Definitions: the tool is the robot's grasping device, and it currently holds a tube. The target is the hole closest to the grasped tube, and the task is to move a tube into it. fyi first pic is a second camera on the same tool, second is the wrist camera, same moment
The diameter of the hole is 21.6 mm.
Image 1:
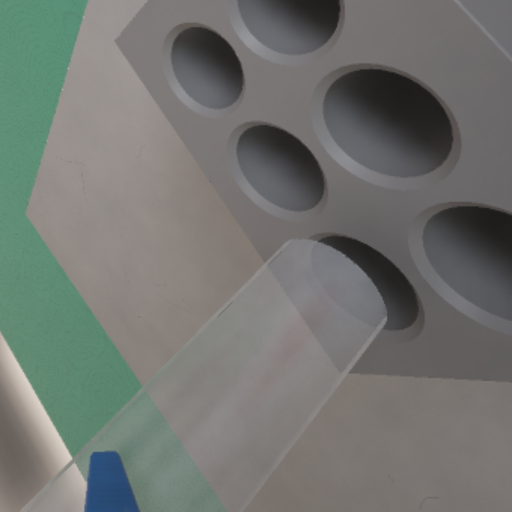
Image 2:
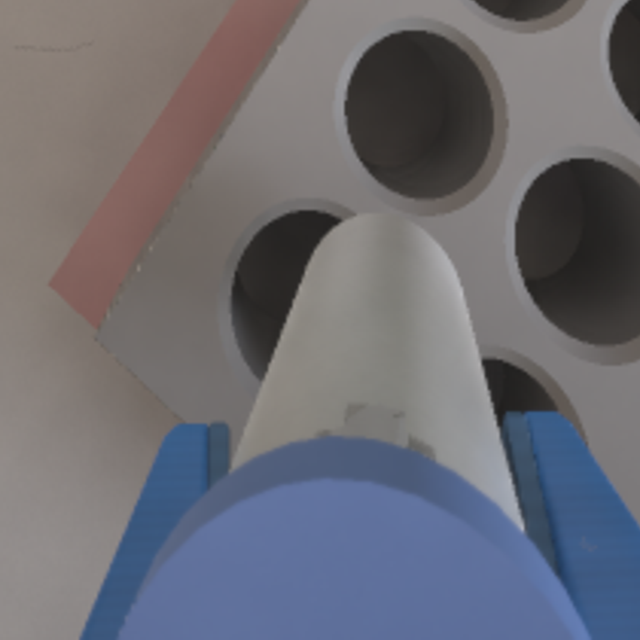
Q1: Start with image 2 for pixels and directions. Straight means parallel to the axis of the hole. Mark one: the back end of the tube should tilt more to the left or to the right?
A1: right
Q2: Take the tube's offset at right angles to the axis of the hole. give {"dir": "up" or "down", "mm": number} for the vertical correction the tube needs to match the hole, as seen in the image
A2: {"dir": "down", "mm": 1.9}
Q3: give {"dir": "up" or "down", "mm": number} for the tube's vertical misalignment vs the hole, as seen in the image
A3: {"dir": "up", "mm": 1.9}
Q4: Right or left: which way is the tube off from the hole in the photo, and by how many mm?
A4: Right, 8.6 mm
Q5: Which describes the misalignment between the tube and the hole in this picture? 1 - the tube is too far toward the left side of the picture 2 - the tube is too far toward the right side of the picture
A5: 2
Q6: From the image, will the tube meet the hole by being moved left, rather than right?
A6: Yes
